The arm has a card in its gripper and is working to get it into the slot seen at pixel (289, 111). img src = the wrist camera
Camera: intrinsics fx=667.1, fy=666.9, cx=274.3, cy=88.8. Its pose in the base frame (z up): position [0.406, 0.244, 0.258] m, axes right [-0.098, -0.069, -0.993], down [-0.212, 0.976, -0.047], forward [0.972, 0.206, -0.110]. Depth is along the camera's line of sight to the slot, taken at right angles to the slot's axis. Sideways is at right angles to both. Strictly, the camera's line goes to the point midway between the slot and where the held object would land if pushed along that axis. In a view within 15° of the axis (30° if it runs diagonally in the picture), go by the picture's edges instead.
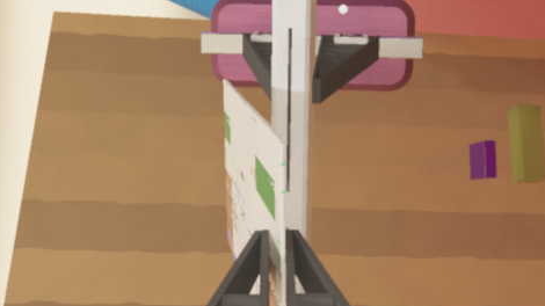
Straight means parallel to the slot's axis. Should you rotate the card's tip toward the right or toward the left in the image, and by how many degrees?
Toward the right, 15°

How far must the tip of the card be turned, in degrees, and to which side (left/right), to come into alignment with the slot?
15 degrees, right

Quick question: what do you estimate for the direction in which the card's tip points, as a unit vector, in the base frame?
[0.99, 0.06, 0.10]

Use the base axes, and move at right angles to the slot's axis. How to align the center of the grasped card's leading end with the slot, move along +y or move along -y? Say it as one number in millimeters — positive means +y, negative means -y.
-18.0

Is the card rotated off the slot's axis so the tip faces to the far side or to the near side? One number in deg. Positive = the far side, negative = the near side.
9

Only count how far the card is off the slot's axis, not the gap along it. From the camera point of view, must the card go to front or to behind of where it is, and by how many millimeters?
To front, 23.4 mm

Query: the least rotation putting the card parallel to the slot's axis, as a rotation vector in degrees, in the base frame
[-1, 17, -4]

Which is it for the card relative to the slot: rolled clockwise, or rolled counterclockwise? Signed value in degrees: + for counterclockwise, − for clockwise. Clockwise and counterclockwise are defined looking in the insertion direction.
1

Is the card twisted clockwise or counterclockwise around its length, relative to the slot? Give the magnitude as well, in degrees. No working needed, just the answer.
counterclockwise, 1°

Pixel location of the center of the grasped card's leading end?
(226, 160)

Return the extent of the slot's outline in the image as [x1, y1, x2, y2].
[286, 31, 292, 189]

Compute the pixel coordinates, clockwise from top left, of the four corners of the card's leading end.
(223, 83), (226, 83), (230, 235), (227, 235)

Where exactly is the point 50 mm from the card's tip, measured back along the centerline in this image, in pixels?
(253, 211)

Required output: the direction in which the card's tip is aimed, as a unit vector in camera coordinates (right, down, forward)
[-0.20, -0.15, 0.97]

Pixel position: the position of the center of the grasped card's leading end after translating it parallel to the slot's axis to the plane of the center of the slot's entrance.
(227, 159)

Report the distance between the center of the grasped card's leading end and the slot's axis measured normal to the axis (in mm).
26.2 mm
